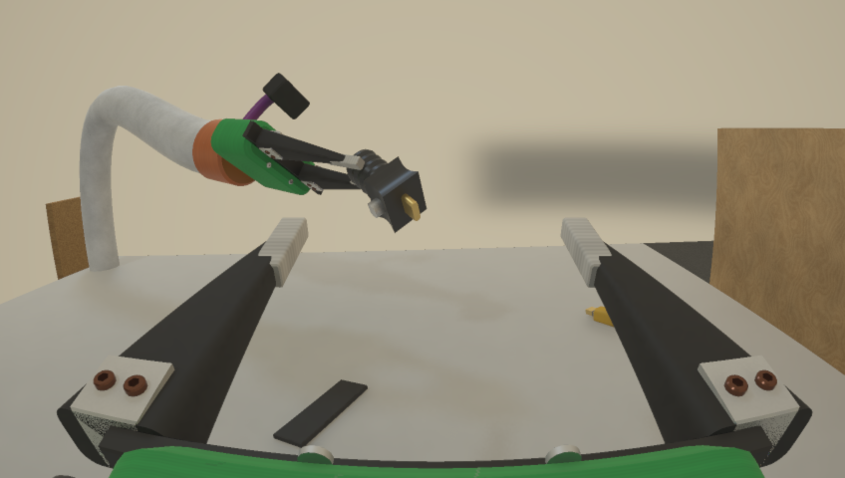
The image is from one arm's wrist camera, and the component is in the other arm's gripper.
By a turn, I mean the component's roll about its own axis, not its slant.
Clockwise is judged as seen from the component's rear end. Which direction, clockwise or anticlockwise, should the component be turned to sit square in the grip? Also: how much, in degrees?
clockwise, 19°
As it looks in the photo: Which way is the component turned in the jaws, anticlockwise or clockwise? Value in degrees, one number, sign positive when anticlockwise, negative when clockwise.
-19
